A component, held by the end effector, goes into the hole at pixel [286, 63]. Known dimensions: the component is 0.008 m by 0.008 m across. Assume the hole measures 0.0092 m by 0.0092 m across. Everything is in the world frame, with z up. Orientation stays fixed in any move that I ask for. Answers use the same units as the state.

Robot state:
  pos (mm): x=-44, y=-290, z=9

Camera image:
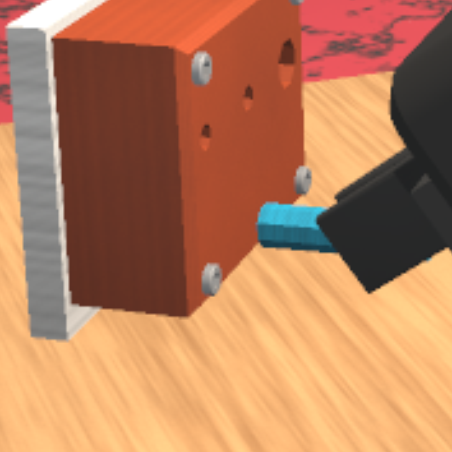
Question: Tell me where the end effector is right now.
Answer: x=-44, y=-290, z=9
